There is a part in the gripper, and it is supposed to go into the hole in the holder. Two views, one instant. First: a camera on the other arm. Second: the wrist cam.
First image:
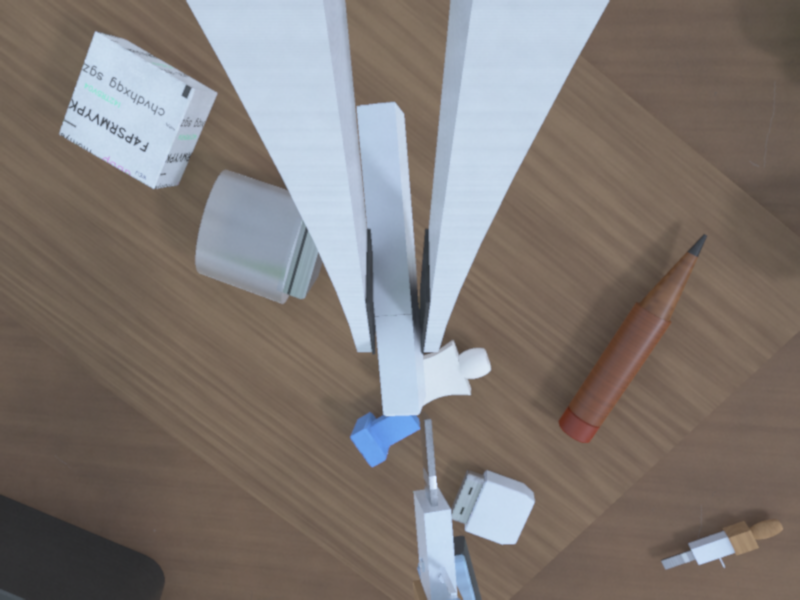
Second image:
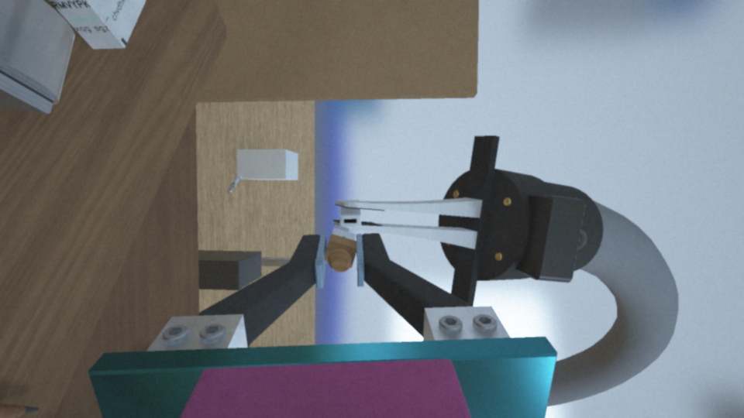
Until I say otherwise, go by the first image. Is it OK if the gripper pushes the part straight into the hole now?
No. Twist the part 18 deg counterclockwise, as seen from its back end. Move the part 3.1 mm left and 2.8 mm closer to the camera. Then push it straight in.

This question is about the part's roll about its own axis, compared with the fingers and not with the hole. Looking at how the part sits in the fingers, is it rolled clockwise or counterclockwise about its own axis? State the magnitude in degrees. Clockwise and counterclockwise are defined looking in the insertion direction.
clockwise, 18 deg

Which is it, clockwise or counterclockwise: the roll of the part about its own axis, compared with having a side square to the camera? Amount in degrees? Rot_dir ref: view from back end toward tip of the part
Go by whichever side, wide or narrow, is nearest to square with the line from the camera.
clockwise, 11 deg
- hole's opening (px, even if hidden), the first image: [405, 407]
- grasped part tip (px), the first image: [424, 415]
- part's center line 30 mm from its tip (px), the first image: [437, 575]
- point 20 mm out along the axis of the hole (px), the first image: [415, 517]
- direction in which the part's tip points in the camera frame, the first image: [-0.08, -0.99, -0.12]
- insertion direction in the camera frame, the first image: [-0.08, -0.99, -0.12]
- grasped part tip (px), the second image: [343, 227]
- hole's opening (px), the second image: [350, 221]
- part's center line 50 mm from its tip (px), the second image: [340, 259]
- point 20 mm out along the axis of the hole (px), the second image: [350, 230]
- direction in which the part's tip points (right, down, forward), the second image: [-0.05, -0.17, 0.98]
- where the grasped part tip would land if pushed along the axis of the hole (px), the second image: [343, 226]
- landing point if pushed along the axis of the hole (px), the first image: [423, 401]

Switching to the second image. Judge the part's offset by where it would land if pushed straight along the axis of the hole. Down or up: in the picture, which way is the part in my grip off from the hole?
down

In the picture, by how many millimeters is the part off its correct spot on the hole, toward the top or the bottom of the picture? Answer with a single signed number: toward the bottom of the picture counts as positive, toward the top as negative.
+2.7 mm
